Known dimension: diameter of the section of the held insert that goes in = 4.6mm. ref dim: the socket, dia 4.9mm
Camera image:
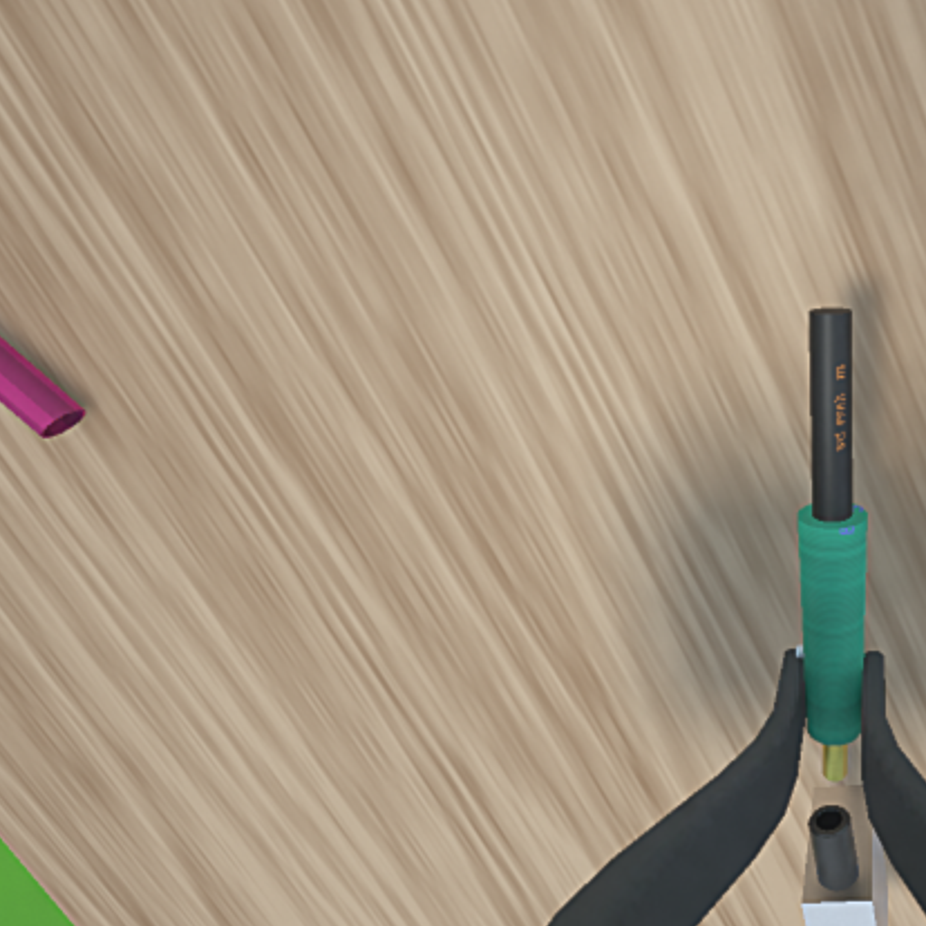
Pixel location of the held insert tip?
(834, 773)
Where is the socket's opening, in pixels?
(829, 819)
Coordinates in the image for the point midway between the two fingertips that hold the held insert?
(834, 679)
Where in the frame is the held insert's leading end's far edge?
(833, 764)
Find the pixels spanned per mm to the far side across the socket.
4.1
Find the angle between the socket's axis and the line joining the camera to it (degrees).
47
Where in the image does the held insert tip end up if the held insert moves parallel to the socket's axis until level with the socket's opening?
(841, 812)
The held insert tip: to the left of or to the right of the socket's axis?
right
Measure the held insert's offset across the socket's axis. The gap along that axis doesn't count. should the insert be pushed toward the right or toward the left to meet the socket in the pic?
toward the left
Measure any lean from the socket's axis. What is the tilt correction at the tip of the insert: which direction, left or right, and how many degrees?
Right, 7°
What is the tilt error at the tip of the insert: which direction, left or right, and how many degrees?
Left, 7°
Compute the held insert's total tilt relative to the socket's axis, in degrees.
7
